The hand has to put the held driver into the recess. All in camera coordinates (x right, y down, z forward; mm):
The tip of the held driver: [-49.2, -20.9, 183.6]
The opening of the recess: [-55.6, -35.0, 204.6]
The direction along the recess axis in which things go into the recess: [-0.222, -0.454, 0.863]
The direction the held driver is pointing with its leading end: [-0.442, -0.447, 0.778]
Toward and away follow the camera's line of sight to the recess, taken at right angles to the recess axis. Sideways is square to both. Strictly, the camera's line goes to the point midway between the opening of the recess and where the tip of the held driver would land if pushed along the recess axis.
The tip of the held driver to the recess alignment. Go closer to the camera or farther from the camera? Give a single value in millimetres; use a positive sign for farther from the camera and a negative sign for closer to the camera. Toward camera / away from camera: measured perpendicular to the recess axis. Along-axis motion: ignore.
-2.6
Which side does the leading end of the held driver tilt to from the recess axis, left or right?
left
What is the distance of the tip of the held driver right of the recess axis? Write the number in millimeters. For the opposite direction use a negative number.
1.1
